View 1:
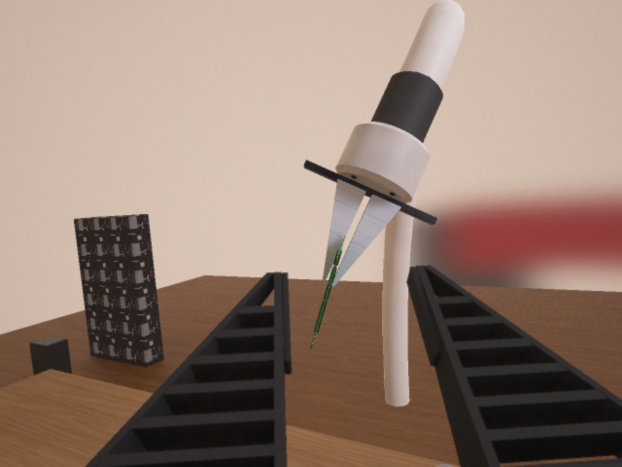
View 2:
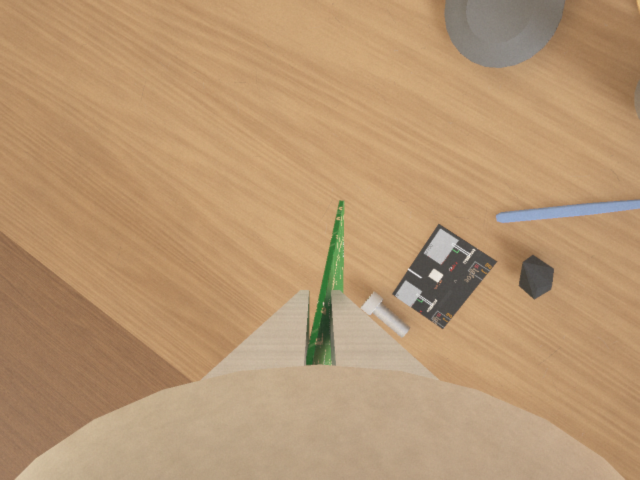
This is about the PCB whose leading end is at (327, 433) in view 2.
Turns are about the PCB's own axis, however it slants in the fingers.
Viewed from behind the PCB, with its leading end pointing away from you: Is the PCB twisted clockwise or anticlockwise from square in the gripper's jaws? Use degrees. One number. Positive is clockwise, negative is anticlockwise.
8.0
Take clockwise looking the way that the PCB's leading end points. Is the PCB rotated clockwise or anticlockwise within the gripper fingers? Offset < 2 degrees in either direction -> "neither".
Clockwise
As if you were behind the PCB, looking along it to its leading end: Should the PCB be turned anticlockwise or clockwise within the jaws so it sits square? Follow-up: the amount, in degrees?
Anticlockwise, 8.0 degrees
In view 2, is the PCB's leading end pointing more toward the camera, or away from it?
Away
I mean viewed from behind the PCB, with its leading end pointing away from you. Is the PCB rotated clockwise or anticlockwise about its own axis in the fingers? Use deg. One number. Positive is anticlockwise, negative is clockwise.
-8.0
